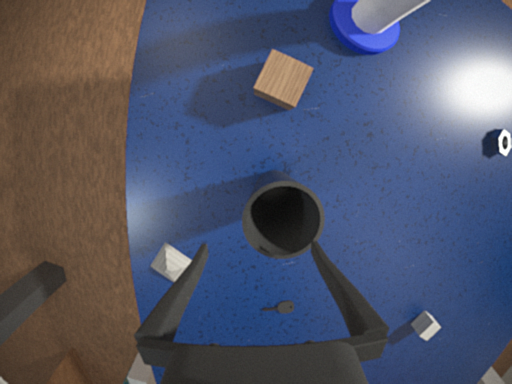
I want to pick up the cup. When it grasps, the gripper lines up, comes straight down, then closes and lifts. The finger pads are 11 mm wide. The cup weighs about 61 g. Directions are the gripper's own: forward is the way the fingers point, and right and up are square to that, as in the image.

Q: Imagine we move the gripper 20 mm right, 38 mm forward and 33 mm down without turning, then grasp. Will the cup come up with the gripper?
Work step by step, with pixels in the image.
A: Open fingertips: [240, 262] and [322, 259]
Their height above the table: 89 mm
Way in: clear.
Between the pads: nothing. They close 10 mm to the side of it.
Answer: No

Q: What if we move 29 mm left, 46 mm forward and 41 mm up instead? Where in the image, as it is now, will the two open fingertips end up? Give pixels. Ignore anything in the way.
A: [181, 183] and [267, 180]

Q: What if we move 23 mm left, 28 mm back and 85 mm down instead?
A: [187, 353] and [280, 355]
